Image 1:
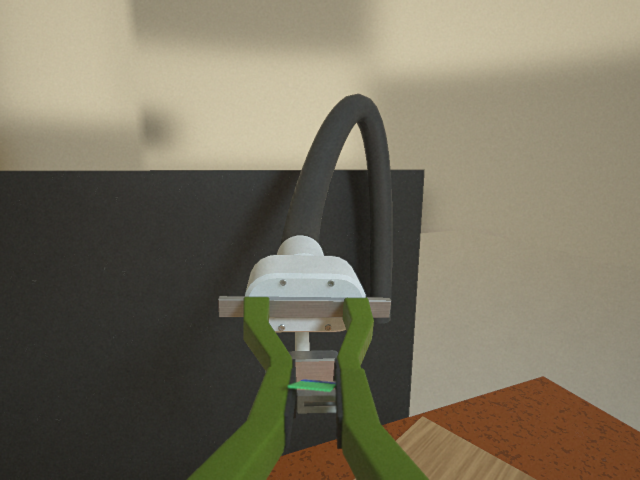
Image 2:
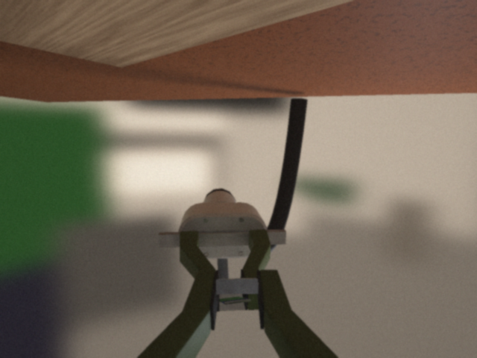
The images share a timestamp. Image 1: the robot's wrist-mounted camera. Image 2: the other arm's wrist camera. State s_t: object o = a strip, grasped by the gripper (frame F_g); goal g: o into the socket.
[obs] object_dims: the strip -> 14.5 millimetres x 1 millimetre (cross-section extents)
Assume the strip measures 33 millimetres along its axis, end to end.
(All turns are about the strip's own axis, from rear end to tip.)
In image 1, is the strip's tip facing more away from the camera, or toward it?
Away

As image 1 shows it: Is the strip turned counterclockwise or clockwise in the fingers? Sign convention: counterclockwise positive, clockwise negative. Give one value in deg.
-4
